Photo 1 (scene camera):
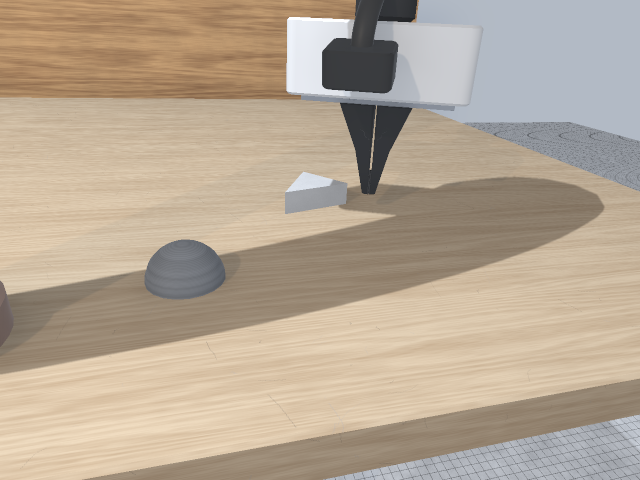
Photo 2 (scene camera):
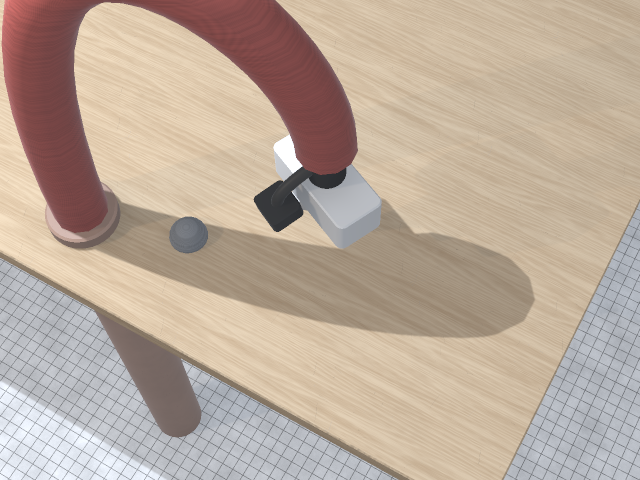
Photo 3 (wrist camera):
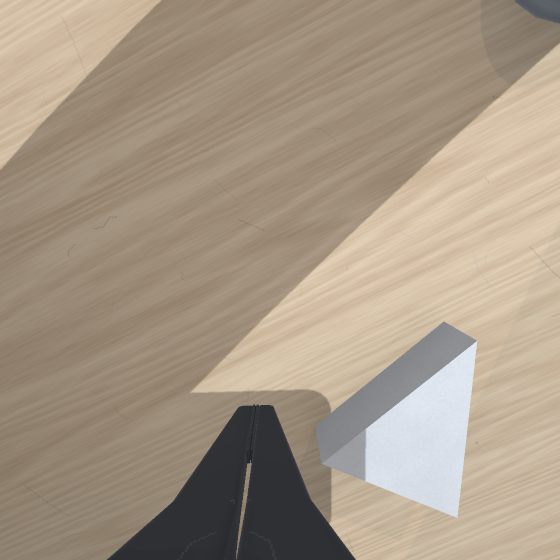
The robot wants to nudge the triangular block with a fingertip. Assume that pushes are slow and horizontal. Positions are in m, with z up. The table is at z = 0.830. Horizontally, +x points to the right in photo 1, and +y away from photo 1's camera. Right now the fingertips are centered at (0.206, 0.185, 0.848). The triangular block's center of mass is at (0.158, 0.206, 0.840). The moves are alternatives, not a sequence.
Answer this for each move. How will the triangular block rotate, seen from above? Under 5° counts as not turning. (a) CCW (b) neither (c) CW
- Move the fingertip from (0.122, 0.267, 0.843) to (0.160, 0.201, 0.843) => c
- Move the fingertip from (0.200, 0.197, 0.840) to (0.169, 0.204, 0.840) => a
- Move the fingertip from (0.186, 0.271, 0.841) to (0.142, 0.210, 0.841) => a
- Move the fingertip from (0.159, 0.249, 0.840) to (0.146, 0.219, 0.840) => a
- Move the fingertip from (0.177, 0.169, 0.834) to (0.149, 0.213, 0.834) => c
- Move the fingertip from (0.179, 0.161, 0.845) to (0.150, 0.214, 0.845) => c
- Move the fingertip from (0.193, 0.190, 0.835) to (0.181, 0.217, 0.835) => a
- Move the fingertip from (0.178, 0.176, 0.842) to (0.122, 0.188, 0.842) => c
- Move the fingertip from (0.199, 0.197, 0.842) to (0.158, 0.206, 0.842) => a
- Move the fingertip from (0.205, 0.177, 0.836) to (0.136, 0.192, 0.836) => c
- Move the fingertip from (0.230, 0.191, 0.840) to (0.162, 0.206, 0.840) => a
